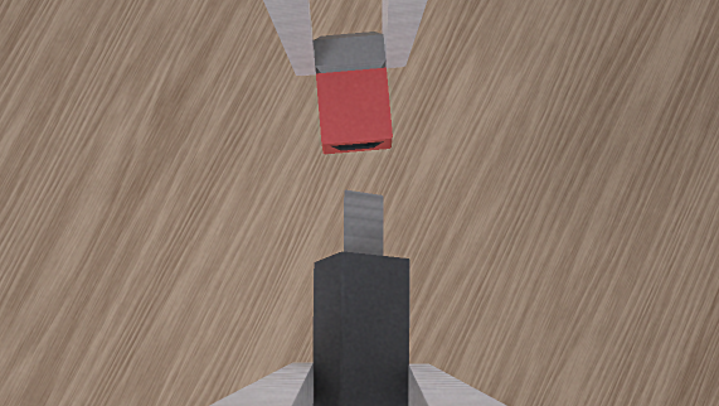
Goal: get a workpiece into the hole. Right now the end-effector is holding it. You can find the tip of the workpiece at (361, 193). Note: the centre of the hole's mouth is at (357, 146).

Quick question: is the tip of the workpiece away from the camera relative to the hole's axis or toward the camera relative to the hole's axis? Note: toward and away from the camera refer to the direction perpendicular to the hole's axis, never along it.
toward
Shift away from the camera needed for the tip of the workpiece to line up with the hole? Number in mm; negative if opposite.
1.6
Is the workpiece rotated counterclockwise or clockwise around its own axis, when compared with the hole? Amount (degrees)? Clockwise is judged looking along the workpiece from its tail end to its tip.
27° clockwise
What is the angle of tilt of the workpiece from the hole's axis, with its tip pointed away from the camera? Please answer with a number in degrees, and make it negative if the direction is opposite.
-1
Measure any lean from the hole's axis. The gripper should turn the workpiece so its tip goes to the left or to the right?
So the tip goes to the left.
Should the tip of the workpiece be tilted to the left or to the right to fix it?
The tip should be tilted to the left.
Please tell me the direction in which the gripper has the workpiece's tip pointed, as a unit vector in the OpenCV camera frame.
[0.01, -1.00, 0.07]
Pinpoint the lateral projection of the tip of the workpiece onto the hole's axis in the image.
(361, 196)
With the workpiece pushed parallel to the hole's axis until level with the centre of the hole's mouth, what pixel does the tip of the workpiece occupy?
(357, 143)
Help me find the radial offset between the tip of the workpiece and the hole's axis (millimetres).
1.6
